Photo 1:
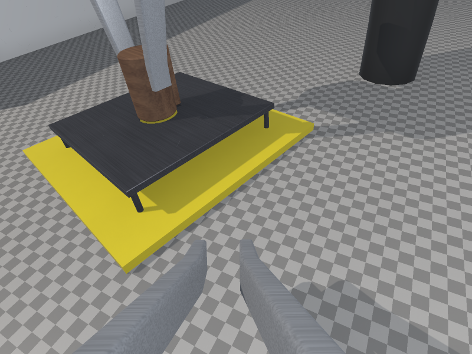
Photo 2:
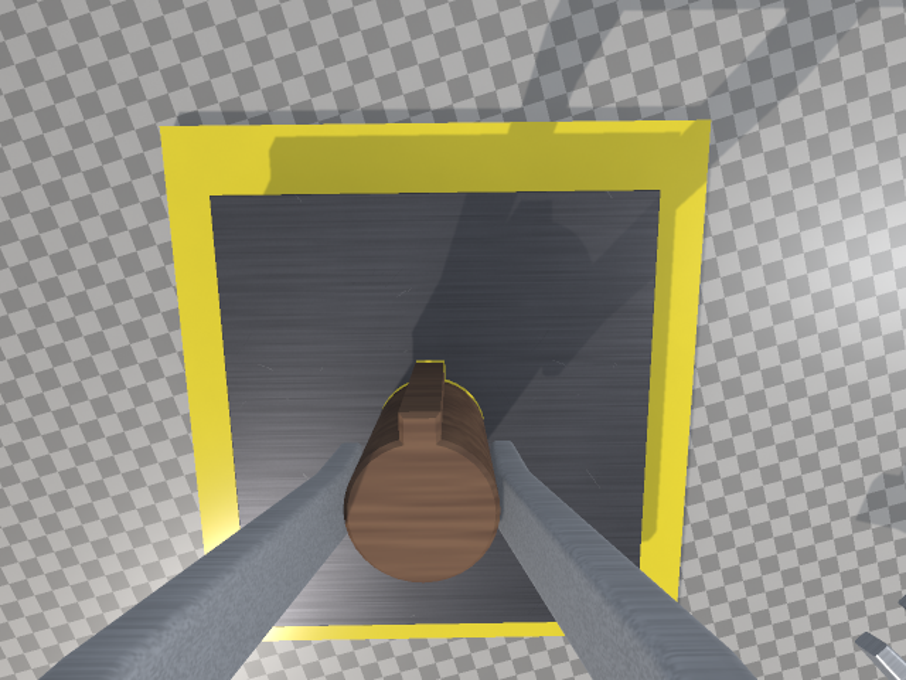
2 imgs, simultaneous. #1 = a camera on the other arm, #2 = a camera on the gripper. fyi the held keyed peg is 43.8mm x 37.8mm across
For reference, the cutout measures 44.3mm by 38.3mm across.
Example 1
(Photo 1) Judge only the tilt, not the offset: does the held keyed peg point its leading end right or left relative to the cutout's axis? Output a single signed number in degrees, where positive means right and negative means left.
0
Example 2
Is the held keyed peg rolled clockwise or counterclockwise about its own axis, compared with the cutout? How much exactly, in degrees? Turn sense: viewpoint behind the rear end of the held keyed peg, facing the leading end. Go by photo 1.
0°
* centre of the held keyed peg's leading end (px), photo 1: (157, 112)
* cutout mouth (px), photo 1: (157, 113)
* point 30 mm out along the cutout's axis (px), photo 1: (149, 83)
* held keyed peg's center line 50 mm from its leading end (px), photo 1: (142, 59)
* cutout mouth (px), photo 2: (431, 429)
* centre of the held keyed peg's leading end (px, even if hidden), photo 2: (431, 430)
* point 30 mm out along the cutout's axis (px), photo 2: (427, 464)
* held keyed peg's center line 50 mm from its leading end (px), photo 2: (423, 499)
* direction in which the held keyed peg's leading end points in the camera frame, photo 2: [0.00, -0.16, 0.99]
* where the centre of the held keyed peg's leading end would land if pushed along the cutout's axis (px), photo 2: (431, 429)
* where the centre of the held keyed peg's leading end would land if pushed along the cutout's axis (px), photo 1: (157, 113)
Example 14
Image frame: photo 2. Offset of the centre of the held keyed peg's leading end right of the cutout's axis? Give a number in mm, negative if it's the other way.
0
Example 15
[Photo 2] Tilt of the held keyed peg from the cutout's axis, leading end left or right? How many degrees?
0°
